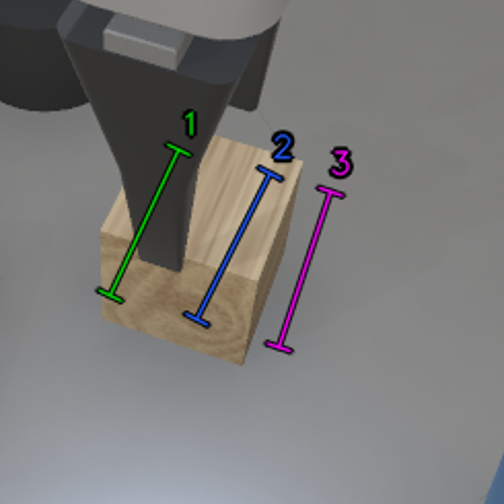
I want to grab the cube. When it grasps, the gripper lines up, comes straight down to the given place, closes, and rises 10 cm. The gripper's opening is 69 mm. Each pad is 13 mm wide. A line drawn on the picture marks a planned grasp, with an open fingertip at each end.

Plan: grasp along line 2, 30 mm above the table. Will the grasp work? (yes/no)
yes
